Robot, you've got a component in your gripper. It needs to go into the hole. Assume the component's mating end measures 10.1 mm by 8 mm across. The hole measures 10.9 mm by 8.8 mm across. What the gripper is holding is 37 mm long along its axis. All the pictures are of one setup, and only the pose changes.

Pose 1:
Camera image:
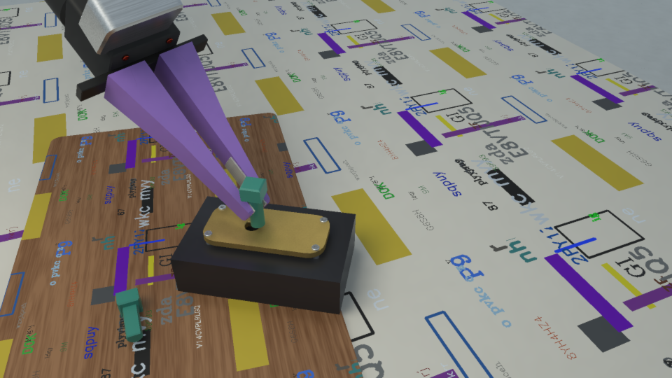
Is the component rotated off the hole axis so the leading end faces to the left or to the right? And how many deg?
right, 1°
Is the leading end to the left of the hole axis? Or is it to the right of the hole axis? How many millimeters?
right, 4 mm
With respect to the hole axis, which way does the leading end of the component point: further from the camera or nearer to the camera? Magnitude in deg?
further, 2°
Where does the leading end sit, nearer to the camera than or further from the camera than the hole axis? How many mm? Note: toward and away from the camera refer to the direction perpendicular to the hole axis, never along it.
nearer, 2 mm
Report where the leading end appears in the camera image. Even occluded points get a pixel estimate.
[258, 224]

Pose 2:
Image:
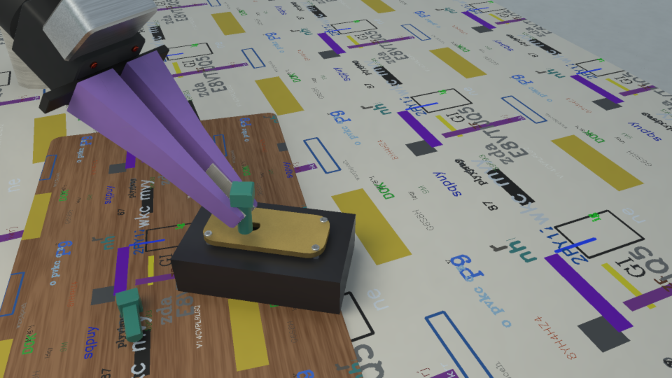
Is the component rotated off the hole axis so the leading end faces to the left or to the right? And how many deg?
left, 2°
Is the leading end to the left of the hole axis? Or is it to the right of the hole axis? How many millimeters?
left, 5 mm
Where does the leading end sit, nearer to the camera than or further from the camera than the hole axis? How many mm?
nearer, 12 mm
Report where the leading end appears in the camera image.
[245, 230]

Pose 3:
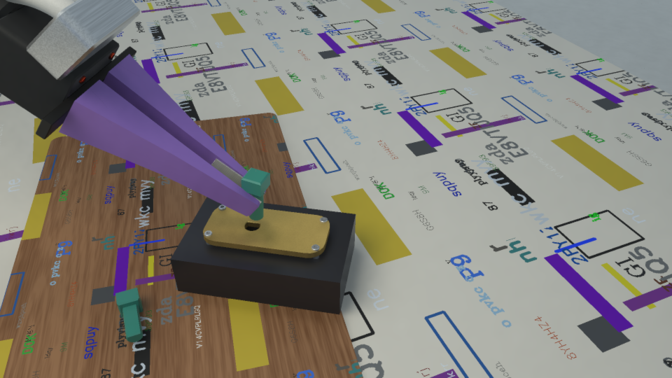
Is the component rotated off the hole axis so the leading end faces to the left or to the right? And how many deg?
left, 4°
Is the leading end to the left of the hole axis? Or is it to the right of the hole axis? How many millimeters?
right, 4 mm
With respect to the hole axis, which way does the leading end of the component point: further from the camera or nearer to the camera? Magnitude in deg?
further, 3°
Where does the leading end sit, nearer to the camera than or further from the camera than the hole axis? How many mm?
further, 2 mm
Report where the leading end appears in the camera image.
[256, 216]

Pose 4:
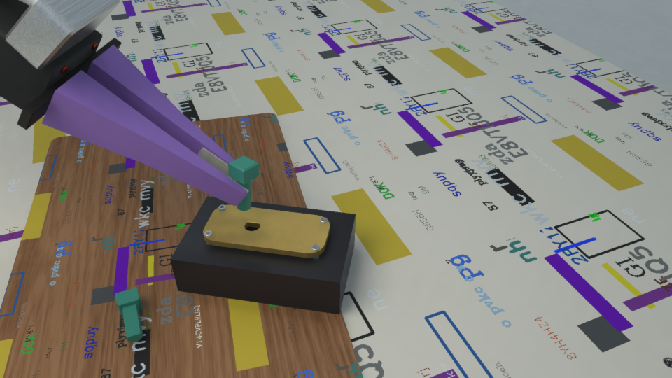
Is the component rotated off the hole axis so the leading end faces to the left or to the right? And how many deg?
left, 5°
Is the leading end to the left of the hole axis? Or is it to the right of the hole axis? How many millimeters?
left, 4 mm
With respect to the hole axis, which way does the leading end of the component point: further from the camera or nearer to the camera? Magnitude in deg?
nearer, 2°
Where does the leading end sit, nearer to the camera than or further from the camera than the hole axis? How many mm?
further, 4 mm
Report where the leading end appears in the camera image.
[244, 207]

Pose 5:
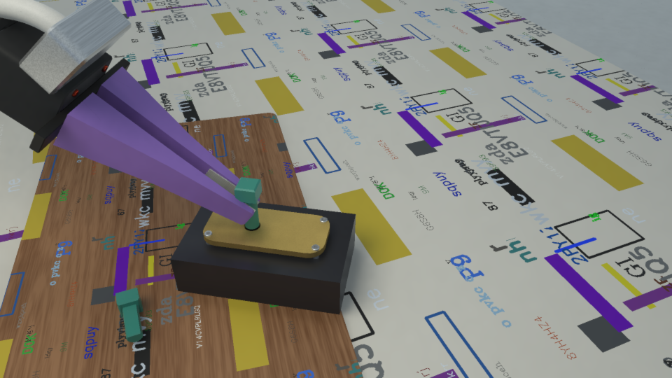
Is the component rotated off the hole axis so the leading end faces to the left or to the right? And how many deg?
0°
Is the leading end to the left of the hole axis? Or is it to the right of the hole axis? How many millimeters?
0 mm
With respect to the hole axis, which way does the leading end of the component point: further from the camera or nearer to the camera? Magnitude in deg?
0°
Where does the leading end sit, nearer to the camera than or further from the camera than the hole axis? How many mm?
0 mm
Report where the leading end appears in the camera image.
[252, 225]
